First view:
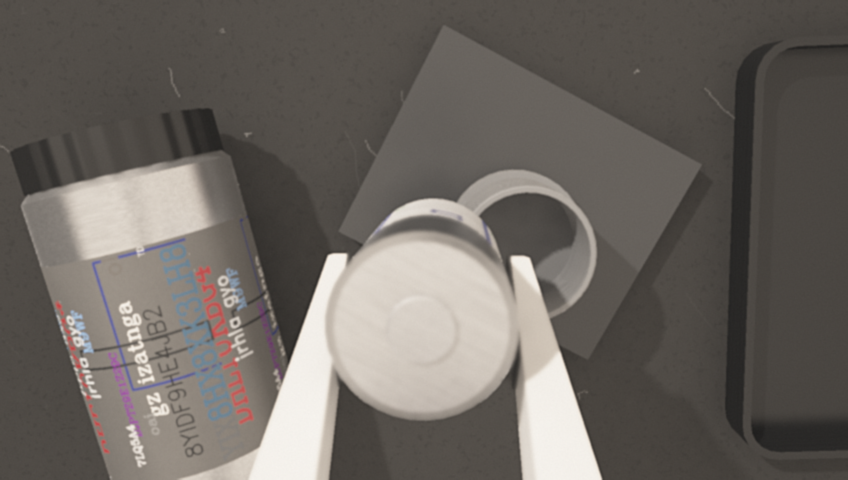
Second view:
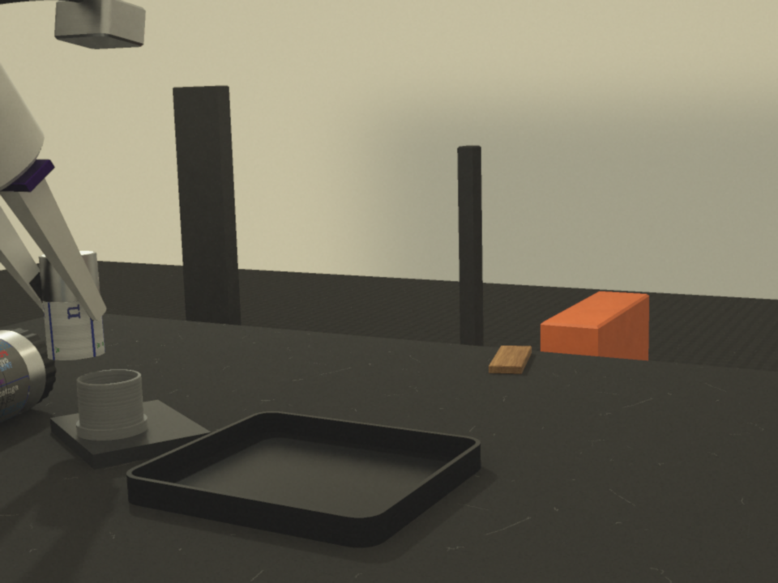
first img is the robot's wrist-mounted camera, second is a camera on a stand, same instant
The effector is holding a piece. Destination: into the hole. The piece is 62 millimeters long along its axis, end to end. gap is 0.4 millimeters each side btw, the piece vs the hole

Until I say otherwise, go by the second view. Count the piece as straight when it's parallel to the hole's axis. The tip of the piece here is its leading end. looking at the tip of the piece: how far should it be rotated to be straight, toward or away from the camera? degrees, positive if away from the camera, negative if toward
+2°
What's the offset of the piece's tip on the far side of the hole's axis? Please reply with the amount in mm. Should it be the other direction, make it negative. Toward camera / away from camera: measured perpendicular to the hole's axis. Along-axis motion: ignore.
17.9
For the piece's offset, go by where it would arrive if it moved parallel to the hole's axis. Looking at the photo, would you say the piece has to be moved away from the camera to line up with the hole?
No
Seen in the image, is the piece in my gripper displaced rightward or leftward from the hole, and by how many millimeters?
Leftward, 17.3 mm
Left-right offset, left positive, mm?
17.3 mm
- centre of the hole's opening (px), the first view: x=527, y=255
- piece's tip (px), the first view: x=433, y=264
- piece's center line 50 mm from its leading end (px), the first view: x=424, y=312
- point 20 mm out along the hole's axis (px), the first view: x=538, y=271
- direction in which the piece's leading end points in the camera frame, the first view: [0.05, -0.14, 0.99]
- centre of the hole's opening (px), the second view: x=108, y=376
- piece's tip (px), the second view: x=76, y=355
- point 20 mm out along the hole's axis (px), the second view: x=106, y=343
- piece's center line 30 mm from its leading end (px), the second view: x=72, y=305
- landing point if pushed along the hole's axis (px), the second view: x=78, y=372
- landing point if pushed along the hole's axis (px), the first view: x=433, y=256
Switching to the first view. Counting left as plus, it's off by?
24.9 mm
